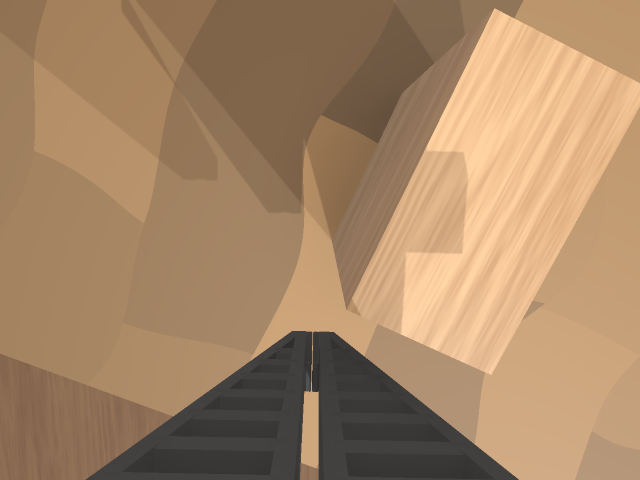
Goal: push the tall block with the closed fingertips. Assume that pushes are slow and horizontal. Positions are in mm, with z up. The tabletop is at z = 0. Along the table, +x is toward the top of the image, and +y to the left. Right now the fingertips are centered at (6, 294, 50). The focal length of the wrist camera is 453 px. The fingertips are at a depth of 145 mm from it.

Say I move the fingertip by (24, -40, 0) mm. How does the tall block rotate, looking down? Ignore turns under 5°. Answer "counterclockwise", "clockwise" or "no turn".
counterclockwise

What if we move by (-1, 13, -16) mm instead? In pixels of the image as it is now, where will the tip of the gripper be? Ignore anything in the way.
(275, 328)

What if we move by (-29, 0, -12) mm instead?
(313, 408)
